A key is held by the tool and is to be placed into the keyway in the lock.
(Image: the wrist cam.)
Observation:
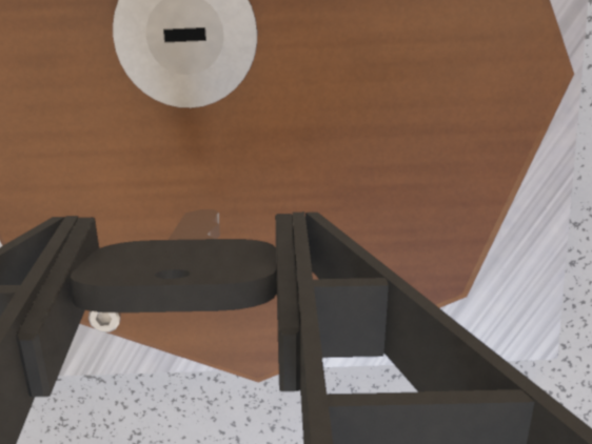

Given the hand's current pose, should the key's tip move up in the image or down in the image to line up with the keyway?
Up

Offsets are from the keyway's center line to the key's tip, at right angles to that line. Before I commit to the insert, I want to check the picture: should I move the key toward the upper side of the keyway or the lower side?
Move it toward the upper side in the picture.

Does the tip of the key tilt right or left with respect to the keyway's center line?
Left

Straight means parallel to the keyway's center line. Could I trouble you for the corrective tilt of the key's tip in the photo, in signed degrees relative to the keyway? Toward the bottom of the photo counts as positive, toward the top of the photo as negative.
-5.4°

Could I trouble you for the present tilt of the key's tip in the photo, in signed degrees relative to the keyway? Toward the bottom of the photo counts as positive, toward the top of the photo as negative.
+5.4°
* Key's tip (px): (207, 214)
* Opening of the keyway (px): (184, 35)
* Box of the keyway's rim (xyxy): [163, 27, 206, 42]
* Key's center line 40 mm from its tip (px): (178, 275)
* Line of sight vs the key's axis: 11.3 degrees

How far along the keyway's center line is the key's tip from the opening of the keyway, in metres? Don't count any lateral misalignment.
Unclear when looking along the axis: roughly 0.0000 to 0.0130 m. A look from the side would help.
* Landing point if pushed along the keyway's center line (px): (210, 207)
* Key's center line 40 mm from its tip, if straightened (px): (169, 306)
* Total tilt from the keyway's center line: 5.6 degrees
